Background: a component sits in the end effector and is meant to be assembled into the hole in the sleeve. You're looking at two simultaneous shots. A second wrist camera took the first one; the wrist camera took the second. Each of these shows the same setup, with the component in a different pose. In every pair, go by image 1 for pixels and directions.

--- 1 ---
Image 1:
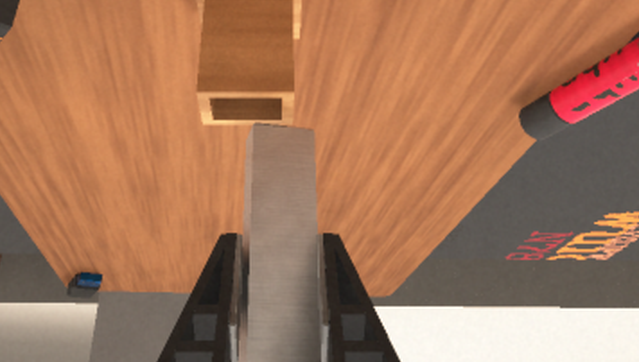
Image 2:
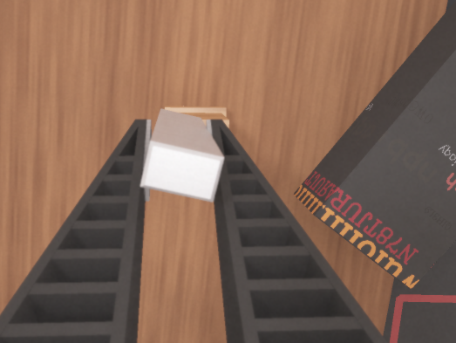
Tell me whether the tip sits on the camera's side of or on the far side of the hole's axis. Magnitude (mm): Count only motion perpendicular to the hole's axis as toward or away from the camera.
Far side, 6 mm
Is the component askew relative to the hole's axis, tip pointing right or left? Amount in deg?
0.0°
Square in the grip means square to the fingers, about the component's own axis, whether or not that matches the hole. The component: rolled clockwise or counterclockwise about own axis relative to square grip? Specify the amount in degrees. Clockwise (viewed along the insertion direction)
Clockwise, 13.1°
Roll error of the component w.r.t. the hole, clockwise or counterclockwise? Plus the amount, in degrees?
Clockwise, 12.6°
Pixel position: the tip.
(279, 132)
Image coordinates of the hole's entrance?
(246, 109)

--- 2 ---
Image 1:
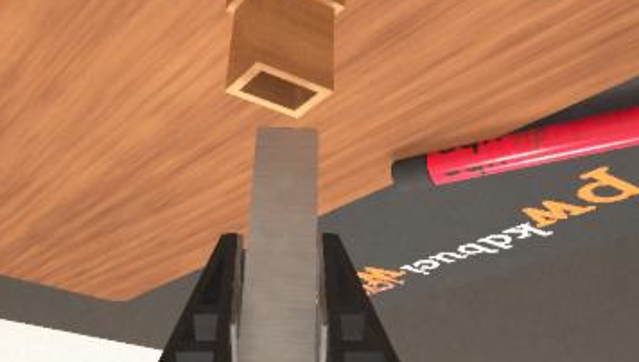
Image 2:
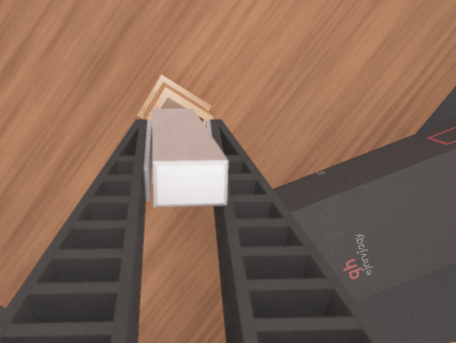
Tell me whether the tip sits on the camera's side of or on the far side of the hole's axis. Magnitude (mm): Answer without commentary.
Far side, 2 mm
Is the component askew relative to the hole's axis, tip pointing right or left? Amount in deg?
Left, 0.3°
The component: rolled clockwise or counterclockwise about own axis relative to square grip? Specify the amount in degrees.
Clockwise, 0.1°
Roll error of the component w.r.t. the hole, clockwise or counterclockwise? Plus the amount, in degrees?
Counterclockwise, 31.9°
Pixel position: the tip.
(287, 135)
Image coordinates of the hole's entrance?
(278, 91)
